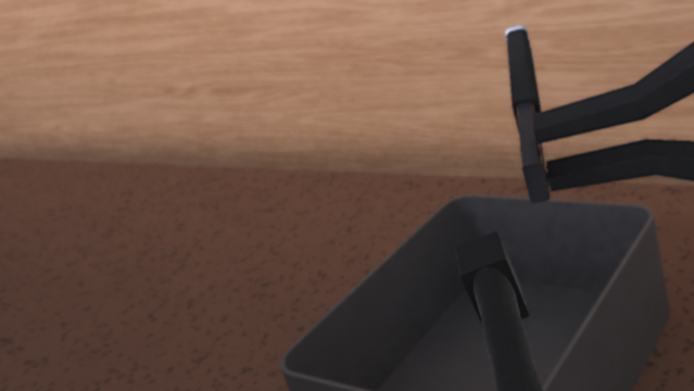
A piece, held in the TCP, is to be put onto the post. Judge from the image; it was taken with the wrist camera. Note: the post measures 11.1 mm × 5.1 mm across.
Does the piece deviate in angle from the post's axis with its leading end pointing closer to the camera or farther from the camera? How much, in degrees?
1 degree farther
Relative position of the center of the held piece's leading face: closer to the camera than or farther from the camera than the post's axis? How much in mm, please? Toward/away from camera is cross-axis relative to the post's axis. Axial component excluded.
5.3 mm farther
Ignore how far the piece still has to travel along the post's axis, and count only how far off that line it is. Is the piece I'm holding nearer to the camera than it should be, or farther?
It's farther than it should be.
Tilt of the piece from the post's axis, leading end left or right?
Left
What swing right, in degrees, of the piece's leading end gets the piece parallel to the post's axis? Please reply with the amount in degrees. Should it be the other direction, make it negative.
+8
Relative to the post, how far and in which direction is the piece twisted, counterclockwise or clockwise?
It's twisted 6° counterclockwise.
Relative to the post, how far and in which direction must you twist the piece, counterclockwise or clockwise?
Twist it 6° clockwise.
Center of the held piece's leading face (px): [487, 267]
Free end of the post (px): [536, 183]
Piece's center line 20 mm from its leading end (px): [502, 324]
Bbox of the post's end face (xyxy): [521, 162, 550, 204]
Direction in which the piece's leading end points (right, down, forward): [-0.14, -0.38, 0.91]
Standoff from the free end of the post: 26.3 mm
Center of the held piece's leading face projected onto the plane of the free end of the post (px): [487, 204]
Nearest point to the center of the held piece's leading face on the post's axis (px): [543, 243]
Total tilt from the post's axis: 8 degrees
